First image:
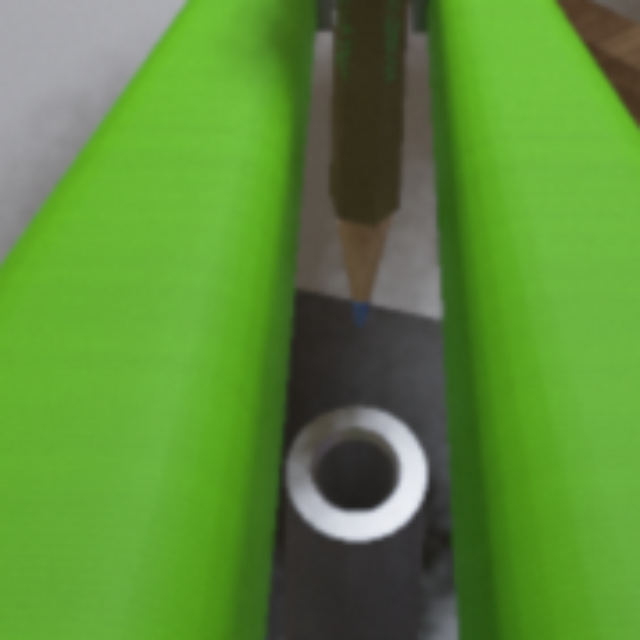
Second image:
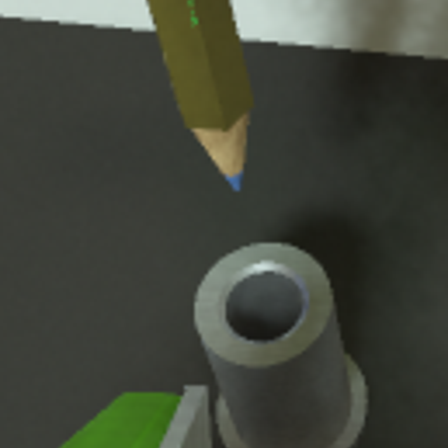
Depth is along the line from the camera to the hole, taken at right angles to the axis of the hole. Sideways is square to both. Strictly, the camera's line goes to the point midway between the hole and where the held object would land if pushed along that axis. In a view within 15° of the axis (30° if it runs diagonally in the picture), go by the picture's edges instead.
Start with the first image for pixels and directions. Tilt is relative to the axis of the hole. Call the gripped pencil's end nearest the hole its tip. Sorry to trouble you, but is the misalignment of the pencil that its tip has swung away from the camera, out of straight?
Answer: Yes
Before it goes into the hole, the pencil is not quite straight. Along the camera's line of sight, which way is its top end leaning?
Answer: Toward the camera
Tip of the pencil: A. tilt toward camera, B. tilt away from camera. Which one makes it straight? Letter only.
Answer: A
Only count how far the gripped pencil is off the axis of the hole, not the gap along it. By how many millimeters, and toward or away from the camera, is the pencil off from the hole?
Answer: 3.1 mm toward the camera.
